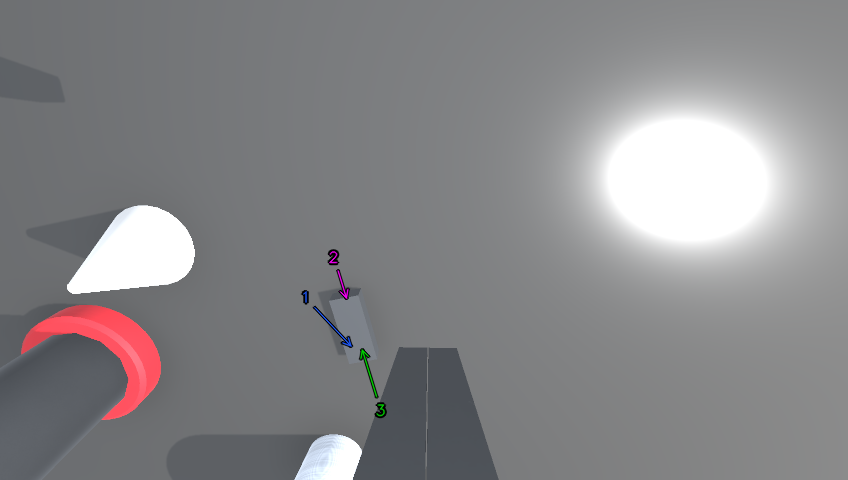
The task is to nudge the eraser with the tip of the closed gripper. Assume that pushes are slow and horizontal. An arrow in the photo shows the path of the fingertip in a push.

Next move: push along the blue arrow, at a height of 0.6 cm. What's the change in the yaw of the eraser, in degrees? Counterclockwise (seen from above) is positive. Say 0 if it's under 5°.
9
